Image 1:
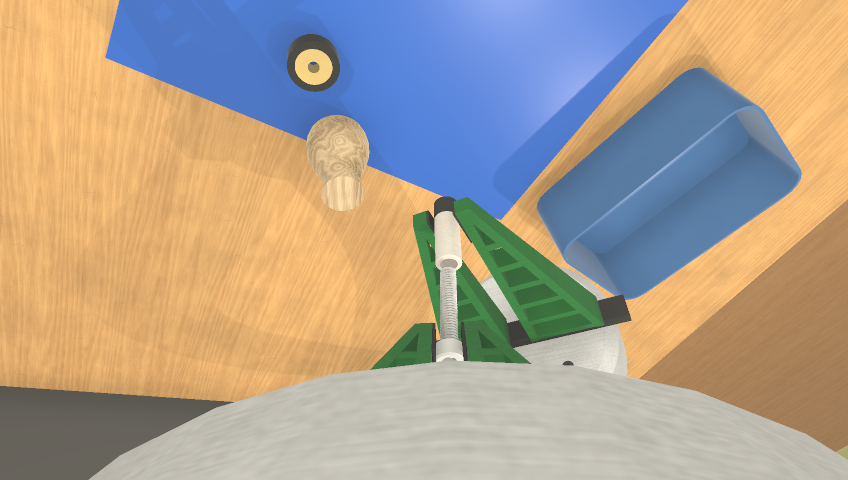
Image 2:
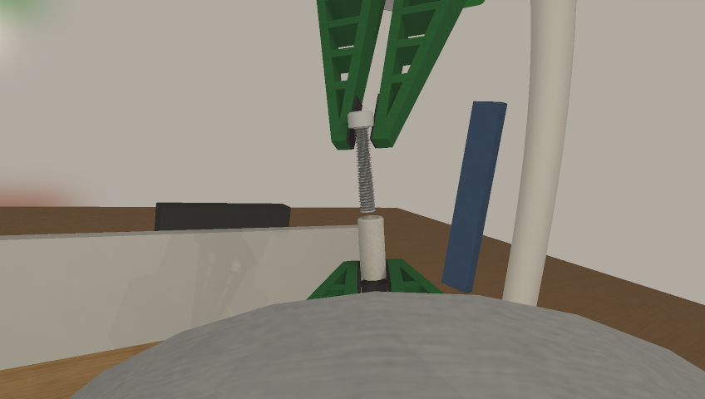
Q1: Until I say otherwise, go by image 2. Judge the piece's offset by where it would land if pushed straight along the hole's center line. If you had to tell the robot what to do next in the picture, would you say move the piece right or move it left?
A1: I'd say move it right.
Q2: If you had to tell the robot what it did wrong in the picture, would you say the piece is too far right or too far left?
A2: I'd say it's too far left.
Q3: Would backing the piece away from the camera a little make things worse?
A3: No
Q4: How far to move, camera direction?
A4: 0.7 mm away from the camera.
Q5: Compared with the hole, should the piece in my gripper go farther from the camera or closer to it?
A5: It should go farther from the camera.
